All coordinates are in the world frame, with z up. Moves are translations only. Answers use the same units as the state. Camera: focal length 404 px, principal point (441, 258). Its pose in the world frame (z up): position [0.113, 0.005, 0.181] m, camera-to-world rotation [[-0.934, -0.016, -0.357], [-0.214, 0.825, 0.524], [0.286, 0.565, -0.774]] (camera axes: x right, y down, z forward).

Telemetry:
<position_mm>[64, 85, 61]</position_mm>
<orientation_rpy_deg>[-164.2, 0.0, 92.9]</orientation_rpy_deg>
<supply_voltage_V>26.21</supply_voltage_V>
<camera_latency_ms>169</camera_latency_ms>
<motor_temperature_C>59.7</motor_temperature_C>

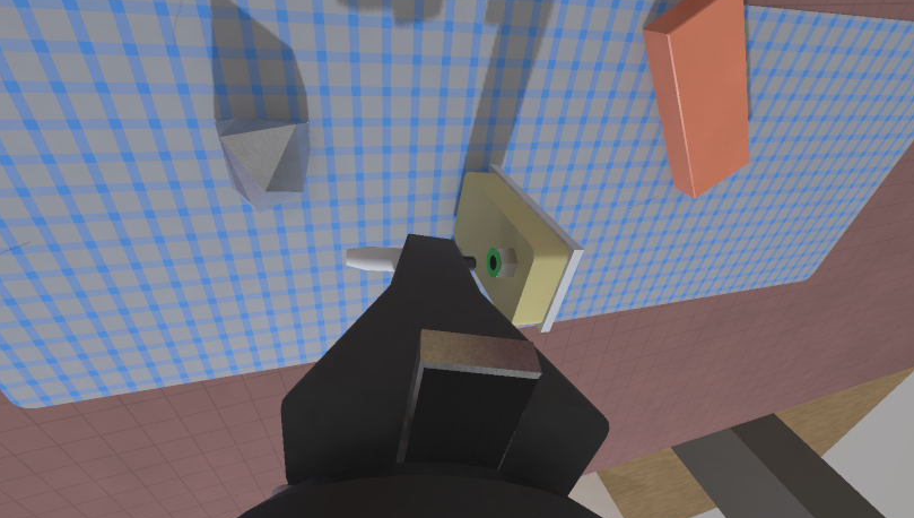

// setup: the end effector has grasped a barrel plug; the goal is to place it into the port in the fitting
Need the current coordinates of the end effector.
[64, 85, 61]

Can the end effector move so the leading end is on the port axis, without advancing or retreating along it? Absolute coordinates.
[64, 85, 60]
